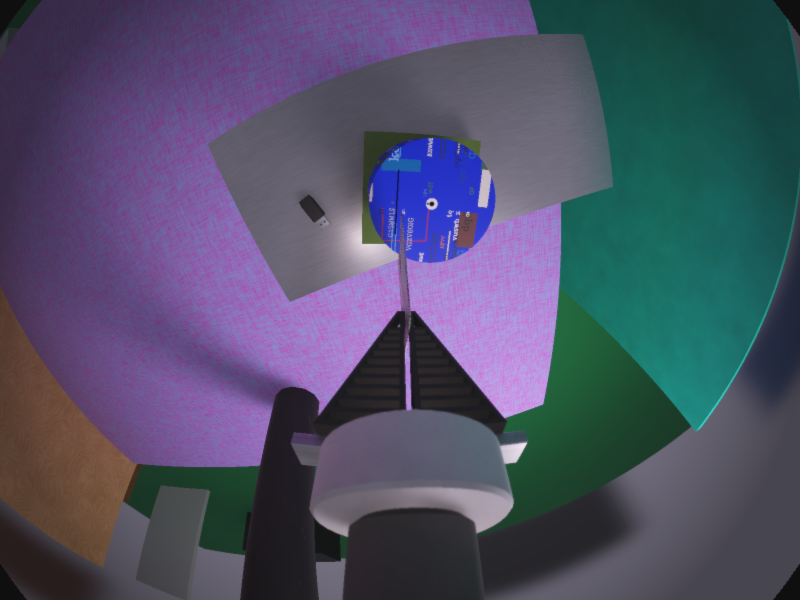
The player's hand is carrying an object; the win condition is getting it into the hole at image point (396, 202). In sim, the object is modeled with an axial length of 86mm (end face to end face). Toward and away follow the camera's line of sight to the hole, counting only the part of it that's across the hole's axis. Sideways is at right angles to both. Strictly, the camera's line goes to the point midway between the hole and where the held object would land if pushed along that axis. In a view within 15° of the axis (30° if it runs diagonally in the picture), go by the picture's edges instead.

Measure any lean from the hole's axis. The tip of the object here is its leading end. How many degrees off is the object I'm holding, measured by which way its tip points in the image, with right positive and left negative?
14°

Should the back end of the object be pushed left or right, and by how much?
Right, 14°

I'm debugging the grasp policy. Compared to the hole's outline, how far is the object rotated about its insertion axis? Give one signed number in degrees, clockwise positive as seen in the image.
-3°

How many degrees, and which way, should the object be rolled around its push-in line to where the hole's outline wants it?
3° clockwise.

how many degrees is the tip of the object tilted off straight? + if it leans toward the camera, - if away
+23°

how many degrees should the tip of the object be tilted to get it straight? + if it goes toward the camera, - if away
-23°

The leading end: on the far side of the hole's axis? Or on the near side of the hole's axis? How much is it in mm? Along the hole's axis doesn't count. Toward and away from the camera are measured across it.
far side, 23.3 mm
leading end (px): (399, 239)
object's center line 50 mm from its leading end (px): (403, 292)
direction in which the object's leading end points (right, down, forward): [-0.05, -0.83, 0.55]
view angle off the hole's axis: 13°
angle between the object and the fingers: 27°

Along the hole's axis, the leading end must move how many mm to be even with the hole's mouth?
Can't tell exactly when looking along the axis: probably 13 to 38 mm. A side view would settle it.
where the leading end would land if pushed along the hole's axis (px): (397, 232)
